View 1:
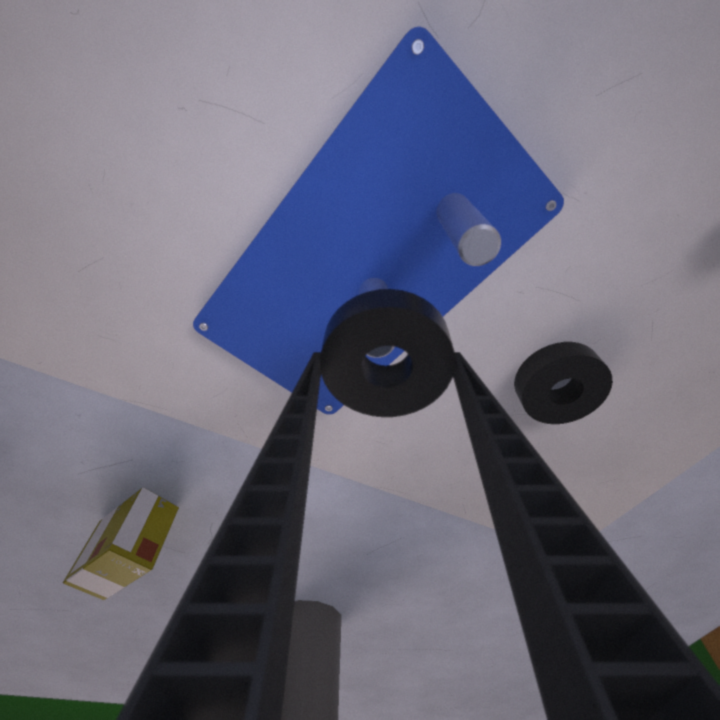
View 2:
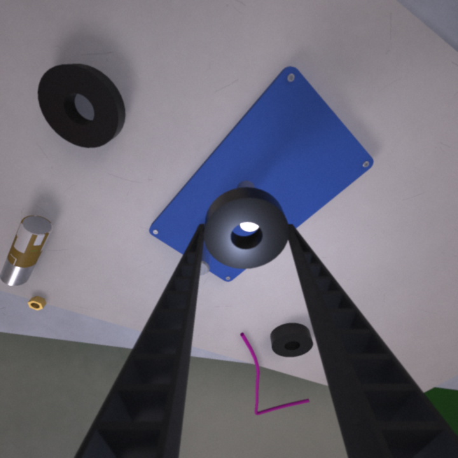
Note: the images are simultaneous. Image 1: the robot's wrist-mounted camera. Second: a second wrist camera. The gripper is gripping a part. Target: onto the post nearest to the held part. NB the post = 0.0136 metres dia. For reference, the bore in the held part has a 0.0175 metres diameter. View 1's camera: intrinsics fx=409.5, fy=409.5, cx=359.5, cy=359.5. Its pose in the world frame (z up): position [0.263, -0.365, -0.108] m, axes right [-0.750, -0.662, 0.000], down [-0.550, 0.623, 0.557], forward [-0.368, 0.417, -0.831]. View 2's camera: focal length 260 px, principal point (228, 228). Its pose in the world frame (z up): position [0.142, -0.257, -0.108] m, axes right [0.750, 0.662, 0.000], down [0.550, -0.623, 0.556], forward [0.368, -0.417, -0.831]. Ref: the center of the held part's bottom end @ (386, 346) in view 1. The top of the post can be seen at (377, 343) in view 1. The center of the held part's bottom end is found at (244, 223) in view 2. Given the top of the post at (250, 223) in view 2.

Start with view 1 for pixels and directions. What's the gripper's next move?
Shift the part 3.2 mm left. Then guide it straight on.
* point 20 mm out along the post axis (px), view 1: (379, 375)
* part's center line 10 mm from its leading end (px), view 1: (386, 361)
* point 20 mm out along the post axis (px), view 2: (252, 243)
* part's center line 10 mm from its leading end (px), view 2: (246, 233)
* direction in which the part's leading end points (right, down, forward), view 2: [-0.03, -0.54, 0.84]
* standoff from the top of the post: 1.0 mm
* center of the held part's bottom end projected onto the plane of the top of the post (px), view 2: (244, 222)
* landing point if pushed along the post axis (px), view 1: (386, 344)
